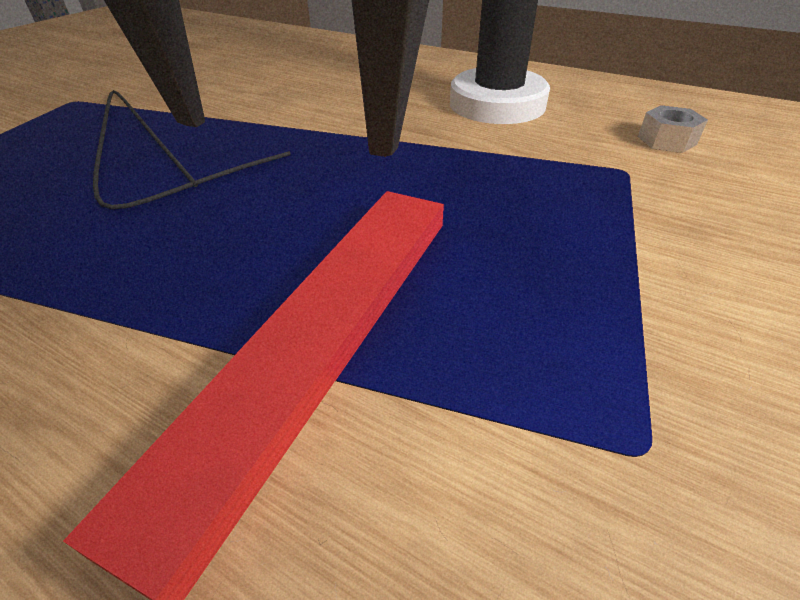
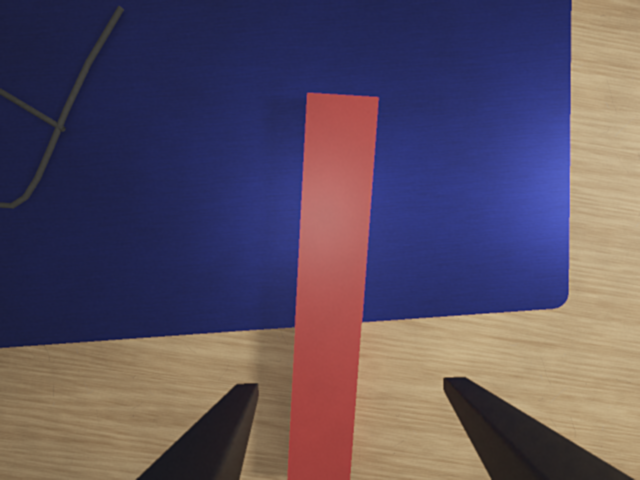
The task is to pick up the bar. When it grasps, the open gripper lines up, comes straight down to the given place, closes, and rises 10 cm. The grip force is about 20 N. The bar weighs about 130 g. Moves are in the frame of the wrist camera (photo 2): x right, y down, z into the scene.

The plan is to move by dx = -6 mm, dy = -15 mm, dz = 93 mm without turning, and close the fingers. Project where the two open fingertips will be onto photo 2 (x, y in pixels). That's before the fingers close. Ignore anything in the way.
(274, 300) and (380, 297)

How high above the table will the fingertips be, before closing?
10 mm

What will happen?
It's held firmly, and lifts cleanly.

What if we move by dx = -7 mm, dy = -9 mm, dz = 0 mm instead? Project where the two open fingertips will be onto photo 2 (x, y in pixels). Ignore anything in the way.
(237, 361) and (421, 356)

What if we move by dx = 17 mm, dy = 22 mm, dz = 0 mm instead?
(308, 453) and (492, 447)

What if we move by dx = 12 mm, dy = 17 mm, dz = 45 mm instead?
(299, 386) and (435, 382)

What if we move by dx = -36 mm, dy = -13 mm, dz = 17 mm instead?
(172, 338) and (335, 333)

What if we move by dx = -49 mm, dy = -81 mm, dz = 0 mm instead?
(113, 153) and (298, 148)

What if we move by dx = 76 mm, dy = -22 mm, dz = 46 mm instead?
(438, 301) and (574, 297)

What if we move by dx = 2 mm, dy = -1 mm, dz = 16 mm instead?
(271, 368) and (434, 363)
